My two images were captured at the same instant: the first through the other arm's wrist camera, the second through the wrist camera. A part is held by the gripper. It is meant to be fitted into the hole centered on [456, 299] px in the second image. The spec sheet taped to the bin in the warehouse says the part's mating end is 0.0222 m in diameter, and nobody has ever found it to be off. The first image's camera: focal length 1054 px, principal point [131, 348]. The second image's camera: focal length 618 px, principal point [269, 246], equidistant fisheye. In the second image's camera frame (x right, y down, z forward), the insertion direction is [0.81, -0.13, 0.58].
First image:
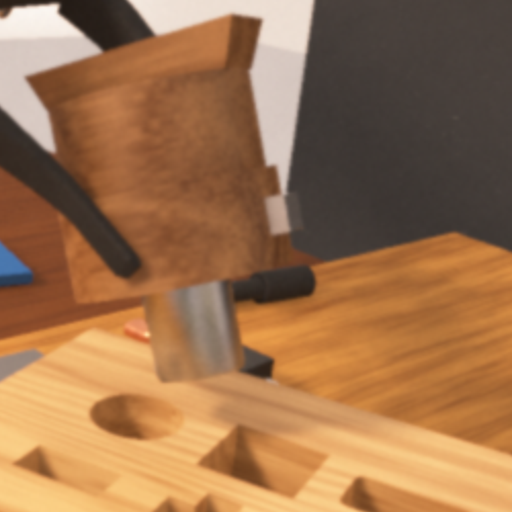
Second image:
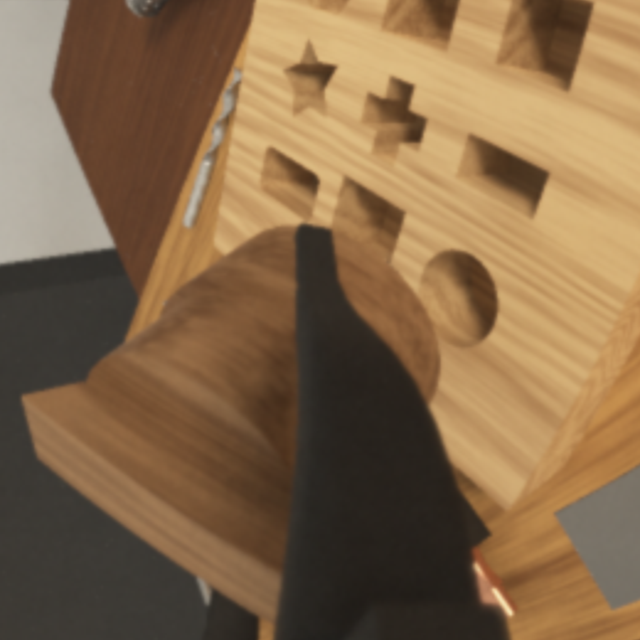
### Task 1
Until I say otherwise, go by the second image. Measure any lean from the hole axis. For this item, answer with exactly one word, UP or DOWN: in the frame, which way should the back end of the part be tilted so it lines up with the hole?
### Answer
UP
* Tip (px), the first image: [201, 372]
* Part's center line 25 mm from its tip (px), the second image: [318, 344]
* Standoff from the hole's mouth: 16 mm

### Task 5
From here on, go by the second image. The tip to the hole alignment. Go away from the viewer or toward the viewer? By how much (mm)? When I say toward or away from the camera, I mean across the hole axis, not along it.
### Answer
Toward, 13 mm
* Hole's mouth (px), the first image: [137, 416]
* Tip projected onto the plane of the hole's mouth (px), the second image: [410, 280]
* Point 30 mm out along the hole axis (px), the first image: [147, 308]
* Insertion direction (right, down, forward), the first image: [-0.08, 0.91, 0.41]
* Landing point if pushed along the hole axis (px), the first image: [194, 428]

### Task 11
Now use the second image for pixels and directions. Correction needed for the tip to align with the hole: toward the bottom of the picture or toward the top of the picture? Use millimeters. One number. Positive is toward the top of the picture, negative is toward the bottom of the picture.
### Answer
-8

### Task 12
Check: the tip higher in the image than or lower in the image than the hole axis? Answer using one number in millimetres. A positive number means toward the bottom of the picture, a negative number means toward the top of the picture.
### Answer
-8
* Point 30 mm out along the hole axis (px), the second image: [371, 325]
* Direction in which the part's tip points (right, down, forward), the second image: [0.55, -0.41, 0.73]
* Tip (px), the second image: [368, 291]

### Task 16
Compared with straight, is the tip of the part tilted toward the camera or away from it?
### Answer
The tip is tilted 11.9° away from the camera.

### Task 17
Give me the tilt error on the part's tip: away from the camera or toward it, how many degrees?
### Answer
Away from the camera, 11.9°

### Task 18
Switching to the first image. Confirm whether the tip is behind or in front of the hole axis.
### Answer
In front
